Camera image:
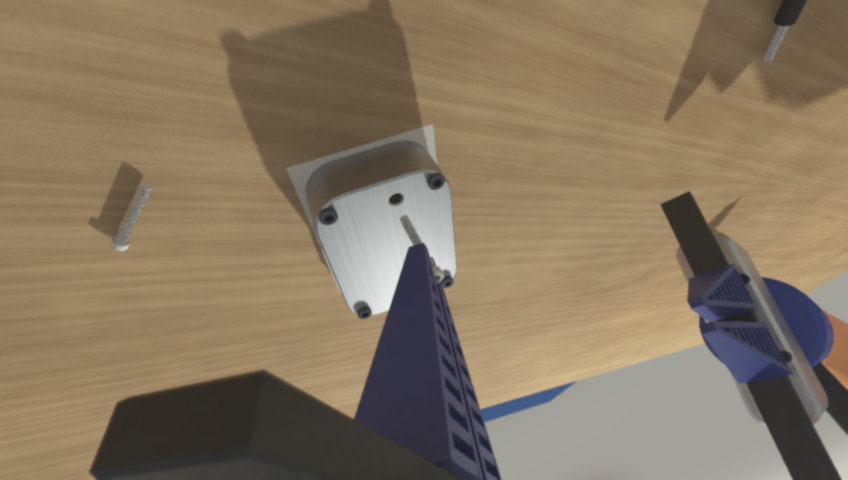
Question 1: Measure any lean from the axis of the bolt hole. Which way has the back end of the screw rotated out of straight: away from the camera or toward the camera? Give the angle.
Toward the camera, 1.5°
